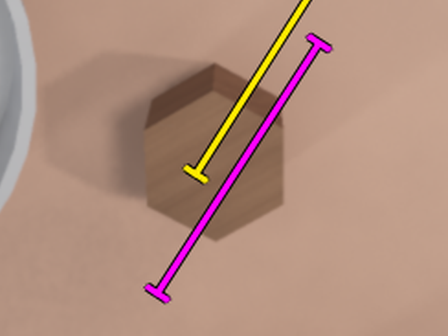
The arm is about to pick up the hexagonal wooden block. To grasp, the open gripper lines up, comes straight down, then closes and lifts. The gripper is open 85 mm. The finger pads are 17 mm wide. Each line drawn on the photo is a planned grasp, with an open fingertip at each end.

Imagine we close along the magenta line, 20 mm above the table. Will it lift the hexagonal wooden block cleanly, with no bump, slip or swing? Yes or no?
Yes
